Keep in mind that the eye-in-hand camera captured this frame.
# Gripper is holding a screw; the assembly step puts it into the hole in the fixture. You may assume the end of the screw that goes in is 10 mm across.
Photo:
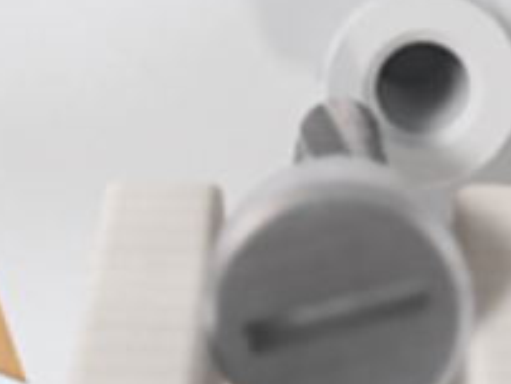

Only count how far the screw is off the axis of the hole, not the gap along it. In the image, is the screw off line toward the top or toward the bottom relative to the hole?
Toward the bottom
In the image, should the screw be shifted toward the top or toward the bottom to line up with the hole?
Toward the top
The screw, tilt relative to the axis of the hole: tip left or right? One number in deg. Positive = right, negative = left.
0
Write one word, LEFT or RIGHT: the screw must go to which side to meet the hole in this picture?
RIGHT
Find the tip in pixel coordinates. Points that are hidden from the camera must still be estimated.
(340, 137)
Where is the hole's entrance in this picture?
(423, 90)
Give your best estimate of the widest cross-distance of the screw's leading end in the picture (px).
83
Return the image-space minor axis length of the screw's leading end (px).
80
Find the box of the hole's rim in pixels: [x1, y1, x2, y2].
[375, 42, 471, 137]
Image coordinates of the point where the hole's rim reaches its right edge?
(472, 90)
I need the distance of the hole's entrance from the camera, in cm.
14.8 cm
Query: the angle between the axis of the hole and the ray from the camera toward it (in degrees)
10
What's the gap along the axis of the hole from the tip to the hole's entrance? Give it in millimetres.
Unclear when looking along the axis: roughly 0 to 6 mm. A look from the side would help.
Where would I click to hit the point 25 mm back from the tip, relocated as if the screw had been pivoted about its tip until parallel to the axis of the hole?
(339, 190)
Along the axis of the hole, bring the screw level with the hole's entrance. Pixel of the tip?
(340, 134)
